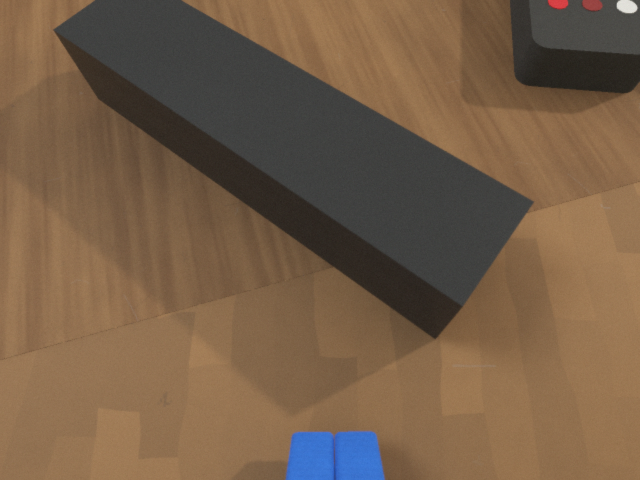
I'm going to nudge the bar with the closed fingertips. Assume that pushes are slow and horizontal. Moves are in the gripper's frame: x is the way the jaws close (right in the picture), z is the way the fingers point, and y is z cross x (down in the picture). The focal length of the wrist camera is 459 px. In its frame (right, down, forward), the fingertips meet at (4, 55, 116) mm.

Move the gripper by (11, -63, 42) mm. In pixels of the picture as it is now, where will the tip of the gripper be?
(363, 198)

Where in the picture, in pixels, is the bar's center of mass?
(270, 139)

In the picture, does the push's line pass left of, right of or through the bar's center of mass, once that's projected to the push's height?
Right of it

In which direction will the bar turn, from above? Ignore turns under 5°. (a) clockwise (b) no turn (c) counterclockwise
c

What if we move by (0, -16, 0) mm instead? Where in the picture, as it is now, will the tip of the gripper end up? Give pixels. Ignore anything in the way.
(333, 396)
